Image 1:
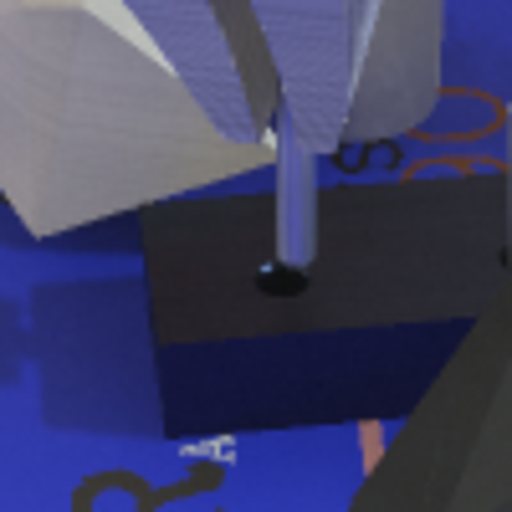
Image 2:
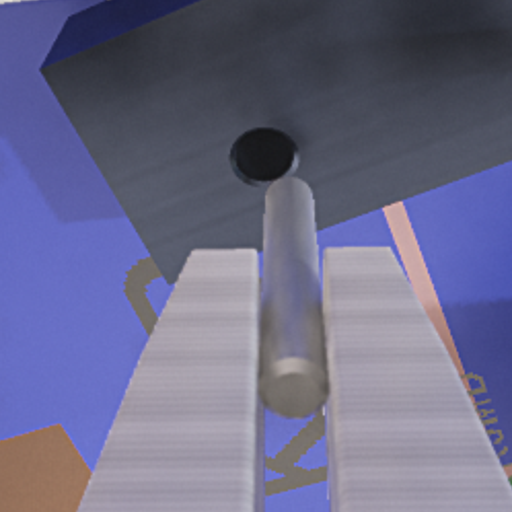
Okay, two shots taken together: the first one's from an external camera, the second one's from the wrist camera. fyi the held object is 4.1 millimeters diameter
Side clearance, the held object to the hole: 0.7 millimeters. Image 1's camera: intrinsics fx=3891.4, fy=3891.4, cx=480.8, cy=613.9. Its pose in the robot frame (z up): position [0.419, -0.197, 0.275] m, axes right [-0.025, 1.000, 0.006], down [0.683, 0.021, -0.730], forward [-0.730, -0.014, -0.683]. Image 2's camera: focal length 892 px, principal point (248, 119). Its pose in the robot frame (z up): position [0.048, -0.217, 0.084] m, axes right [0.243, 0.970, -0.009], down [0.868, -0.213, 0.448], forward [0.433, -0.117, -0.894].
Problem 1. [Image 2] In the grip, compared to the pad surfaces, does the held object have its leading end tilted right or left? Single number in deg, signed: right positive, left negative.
0

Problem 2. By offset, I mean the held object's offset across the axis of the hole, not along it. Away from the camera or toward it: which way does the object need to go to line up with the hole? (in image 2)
toward

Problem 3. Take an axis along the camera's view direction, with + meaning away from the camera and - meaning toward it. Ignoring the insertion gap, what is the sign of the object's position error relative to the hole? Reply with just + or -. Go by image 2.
+

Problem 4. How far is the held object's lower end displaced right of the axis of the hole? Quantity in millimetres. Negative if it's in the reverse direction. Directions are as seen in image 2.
2

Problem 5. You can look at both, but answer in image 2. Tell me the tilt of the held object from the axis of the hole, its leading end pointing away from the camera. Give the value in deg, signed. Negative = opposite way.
9

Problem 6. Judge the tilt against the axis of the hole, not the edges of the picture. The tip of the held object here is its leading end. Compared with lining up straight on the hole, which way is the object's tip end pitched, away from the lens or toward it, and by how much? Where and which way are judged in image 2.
Away from the lens, 9°
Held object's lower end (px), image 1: (296, 259)
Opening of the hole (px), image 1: (282, 279)
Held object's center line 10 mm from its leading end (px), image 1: (296, 177)
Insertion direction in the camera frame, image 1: [-0.01, 0.73, 0.68]
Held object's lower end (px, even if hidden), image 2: (289, 196)
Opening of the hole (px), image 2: (264, 158)
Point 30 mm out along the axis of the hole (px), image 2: (267, 400)
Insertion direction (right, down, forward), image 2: [0.01, -0.45, 0.89]
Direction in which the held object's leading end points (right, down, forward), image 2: [0.03, -0.31, 0.95]
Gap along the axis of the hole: 4 mm
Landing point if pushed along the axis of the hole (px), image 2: (287, 171)
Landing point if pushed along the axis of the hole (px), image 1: (297, 290)

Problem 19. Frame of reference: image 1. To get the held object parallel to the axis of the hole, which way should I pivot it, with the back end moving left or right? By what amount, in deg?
1° left
